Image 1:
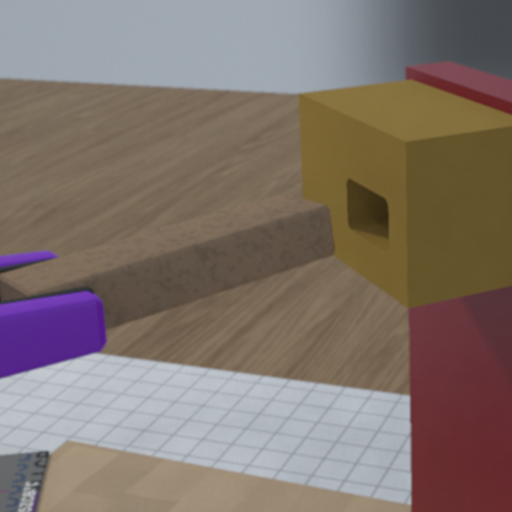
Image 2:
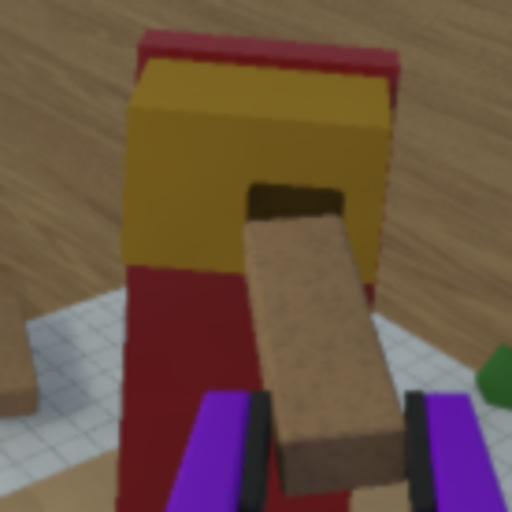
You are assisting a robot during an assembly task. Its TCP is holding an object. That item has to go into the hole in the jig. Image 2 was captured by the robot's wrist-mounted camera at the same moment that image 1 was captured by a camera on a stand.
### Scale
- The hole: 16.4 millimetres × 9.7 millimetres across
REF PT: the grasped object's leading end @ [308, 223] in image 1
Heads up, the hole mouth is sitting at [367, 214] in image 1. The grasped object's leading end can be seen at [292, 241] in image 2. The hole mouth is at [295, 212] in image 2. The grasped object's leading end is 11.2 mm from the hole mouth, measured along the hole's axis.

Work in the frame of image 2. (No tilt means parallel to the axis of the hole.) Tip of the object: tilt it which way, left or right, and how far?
9° to the right
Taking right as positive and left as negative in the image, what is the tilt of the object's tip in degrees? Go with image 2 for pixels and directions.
-9°
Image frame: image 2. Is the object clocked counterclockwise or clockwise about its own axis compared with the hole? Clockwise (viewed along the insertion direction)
Counterclockwise
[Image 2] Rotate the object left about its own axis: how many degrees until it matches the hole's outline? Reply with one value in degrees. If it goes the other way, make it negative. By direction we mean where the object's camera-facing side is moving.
-5
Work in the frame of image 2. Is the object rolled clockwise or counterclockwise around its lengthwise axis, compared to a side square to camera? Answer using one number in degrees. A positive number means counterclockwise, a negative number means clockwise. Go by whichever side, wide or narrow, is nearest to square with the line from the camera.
-11
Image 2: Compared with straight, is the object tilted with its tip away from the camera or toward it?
It's tilted with its tip toward the camera.
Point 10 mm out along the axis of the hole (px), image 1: [315, 223]
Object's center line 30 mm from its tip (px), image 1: [148, 272]
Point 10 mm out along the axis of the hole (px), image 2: [293, 239]
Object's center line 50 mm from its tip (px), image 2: [344, 457]
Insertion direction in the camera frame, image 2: [0.00, -0.29, 0.96]
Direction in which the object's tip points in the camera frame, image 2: [-0.16, -0.35, 0.92]
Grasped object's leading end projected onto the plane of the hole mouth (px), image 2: [295, 210]
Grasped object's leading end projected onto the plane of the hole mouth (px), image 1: [367, 212]
